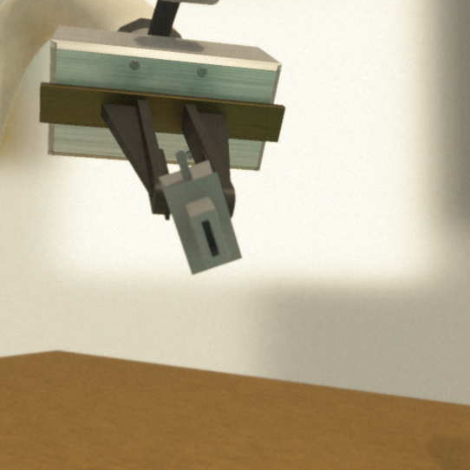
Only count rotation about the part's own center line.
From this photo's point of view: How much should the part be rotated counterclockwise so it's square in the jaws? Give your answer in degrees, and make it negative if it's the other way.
-24.1
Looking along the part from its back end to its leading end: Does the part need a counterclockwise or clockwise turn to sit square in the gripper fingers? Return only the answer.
counterclockwise
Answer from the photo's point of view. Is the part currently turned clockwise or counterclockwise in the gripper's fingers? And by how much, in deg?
counterclockwise, 24.1°
